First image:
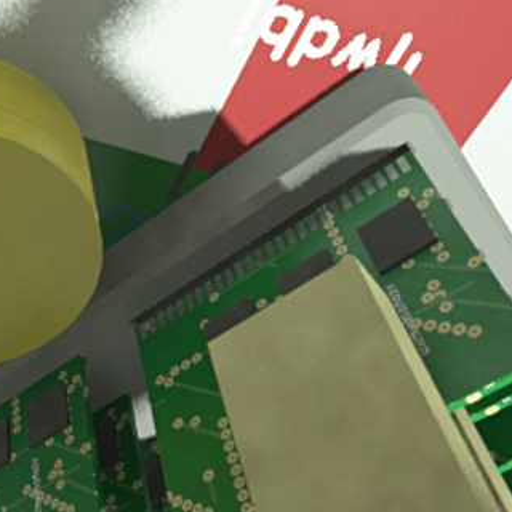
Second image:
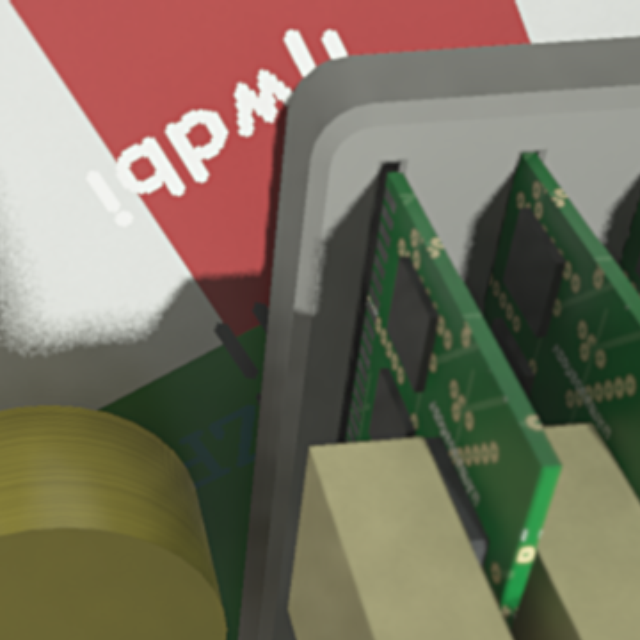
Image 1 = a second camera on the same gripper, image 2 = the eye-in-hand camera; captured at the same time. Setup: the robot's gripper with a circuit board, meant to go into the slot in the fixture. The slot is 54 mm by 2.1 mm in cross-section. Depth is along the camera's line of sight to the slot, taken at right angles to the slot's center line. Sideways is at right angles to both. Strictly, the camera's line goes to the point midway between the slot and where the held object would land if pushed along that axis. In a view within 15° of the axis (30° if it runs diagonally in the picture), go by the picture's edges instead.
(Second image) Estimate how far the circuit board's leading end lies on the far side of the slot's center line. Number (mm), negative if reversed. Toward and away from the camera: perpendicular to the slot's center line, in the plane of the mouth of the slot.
-0.2
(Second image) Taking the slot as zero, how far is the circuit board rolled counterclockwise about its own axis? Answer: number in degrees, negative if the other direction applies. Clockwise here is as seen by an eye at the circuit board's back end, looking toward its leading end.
0
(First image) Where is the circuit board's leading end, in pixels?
(265, 247)
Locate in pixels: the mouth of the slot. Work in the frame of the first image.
(262, 243)
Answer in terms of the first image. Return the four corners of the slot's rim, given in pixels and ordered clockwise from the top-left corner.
(132, 321), (405, 144), (411, 153), (139, 327)
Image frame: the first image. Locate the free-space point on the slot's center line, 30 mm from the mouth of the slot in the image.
(313, 372)
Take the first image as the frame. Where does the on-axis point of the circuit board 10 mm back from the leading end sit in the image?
(280, 286)
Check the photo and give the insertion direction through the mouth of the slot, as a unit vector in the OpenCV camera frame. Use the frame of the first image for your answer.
[-0.09, -0.68, 0.73]
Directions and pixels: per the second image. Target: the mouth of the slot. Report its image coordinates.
(359, 371)
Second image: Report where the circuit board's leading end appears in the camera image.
(361, 377)
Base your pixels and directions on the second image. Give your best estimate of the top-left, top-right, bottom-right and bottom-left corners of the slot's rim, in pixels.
(382, 167), (402, 165), (341, 530), (326, 531)
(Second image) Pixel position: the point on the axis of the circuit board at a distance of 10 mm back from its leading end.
(384, 433)
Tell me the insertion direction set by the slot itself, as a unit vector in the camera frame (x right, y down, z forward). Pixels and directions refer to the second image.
[-0.09, -0.68, 0.73]
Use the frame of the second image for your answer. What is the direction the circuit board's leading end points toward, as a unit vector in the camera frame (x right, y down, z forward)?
[-0.09, -0.68, 0.73]
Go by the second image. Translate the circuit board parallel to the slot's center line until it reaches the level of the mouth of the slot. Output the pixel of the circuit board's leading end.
(358, 370)
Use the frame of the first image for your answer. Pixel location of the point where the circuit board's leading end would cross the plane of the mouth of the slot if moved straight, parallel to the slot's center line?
(263, 242)
